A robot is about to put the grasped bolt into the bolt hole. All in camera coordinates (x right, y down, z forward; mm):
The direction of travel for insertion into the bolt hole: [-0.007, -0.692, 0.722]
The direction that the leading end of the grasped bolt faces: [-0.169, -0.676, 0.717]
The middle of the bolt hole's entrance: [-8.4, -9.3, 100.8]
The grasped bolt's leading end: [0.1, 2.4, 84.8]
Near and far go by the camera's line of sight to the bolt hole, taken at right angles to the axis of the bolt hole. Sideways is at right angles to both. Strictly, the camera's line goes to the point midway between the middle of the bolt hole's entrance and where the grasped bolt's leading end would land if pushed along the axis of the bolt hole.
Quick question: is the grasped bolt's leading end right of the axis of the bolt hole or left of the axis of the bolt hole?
right

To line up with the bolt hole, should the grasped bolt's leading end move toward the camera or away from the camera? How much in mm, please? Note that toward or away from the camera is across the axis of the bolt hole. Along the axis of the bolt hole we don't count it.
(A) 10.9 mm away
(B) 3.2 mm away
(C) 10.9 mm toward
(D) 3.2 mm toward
B

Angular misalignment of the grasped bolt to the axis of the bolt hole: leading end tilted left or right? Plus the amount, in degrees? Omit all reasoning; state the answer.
left, 9°

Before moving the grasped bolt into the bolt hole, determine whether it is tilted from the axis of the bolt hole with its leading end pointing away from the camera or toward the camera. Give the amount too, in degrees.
away, 1°
